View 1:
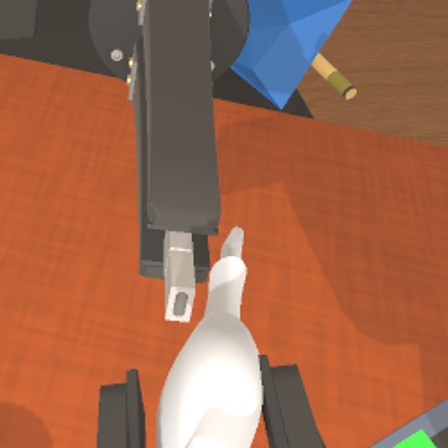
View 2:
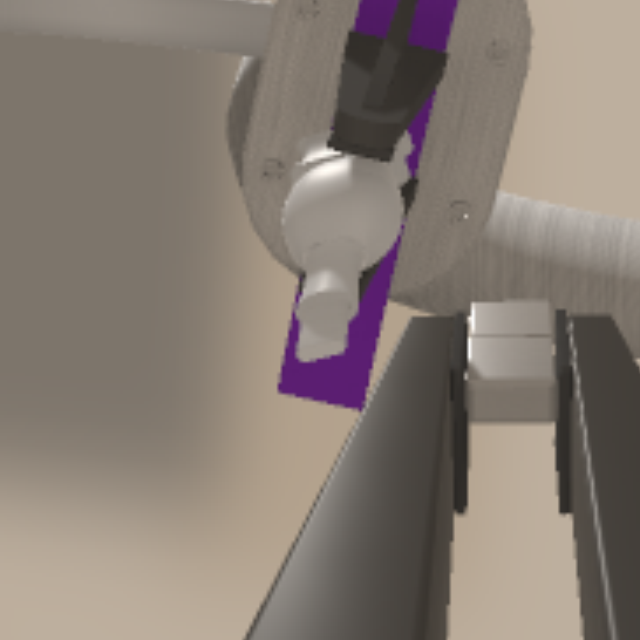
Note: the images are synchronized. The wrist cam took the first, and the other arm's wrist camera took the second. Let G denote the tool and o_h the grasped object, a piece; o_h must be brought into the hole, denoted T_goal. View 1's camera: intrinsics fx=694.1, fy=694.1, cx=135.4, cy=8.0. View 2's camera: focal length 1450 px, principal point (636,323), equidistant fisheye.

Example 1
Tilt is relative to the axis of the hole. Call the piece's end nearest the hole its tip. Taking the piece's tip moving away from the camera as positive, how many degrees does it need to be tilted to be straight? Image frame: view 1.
-4°
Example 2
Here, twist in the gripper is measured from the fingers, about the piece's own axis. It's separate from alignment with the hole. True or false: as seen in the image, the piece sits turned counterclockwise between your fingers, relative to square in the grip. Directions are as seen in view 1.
False
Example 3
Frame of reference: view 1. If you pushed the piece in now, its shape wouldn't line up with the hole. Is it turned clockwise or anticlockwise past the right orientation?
It's turned clockwise past it.
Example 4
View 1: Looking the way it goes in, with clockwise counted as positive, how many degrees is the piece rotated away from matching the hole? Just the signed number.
+15
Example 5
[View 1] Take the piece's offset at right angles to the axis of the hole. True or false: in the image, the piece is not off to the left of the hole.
True
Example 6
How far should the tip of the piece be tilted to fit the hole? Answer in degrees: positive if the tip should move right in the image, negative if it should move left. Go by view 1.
-11°
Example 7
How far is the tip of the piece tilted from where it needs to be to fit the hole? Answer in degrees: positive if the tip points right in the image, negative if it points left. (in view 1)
+11°
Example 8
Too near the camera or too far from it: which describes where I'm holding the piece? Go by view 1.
Too near the camera.
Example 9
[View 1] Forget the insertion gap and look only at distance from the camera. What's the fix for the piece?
Move it away from the camera.
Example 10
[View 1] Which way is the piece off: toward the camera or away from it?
Toward the camera, 23 mm.
